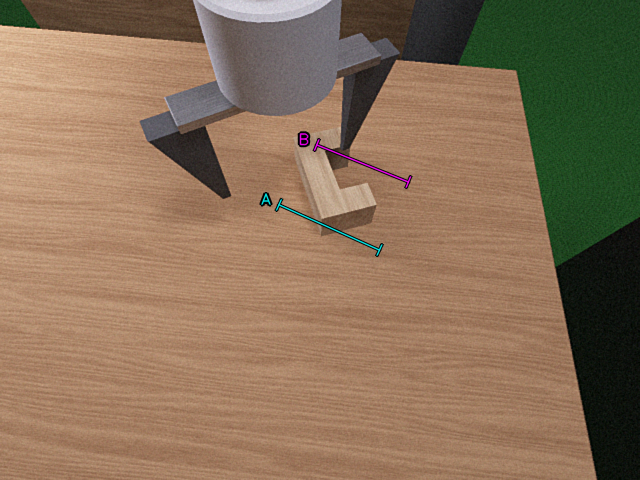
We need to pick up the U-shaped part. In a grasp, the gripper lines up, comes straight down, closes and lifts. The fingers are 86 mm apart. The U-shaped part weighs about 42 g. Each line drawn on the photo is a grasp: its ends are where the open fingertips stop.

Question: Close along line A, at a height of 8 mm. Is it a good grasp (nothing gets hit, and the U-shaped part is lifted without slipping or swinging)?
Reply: No.

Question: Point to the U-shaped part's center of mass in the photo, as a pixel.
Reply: (328, 181)
